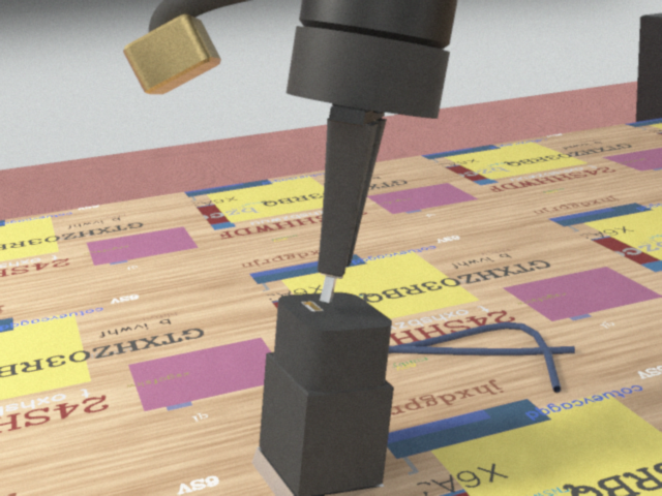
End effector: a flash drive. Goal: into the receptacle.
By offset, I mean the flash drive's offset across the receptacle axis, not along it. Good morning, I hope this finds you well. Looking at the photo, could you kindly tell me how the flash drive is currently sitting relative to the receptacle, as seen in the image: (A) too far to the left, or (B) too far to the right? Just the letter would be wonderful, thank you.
B
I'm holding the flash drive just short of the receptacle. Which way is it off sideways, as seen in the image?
Right.
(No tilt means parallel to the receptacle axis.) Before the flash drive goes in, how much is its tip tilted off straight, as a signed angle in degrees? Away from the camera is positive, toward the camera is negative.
-15.9°
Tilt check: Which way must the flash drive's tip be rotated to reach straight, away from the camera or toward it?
The tip must be rotated 15.9° away from the camera.
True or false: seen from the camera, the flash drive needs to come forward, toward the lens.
False
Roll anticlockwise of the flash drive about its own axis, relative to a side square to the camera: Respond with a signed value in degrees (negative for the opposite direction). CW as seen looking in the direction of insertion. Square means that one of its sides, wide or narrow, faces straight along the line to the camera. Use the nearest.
-5.4
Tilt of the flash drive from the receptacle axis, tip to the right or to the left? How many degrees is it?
7.5° left
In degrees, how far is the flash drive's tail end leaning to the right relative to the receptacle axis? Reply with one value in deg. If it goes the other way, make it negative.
7.5
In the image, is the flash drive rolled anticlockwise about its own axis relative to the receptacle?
no
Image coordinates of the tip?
(325, 301)
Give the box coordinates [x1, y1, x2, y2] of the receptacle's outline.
[302, 301, 322, 311]
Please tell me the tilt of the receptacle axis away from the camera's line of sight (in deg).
71.0
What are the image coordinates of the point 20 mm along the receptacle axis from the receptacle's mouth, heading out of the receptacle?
(315, 266)
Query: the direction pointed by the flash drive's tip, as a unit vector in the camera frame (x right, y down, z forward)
[-0.22, 0.98, -0.01]
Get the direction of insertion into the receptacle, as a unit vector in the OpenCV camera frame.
[-0.09, 0.96, 0.26]
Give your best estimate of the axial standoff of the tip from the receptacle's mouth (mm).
5
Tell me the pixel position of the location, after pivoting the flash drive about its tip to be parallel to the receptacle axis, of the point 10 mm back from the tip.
(327, 281)
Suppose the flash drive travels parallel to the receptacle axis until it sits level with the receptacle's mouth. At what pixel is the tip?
(324, 310)
